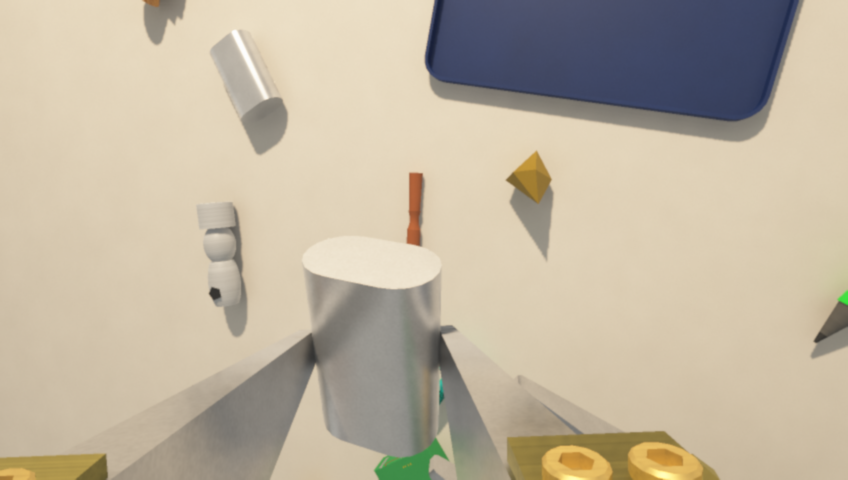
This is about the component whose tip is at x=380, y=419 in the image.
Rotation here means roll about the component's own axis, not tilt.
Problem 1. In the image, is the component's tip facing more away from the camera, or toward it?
away

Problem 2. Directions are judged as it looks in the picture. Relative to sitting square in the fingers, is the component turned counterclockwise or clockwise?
clockwise
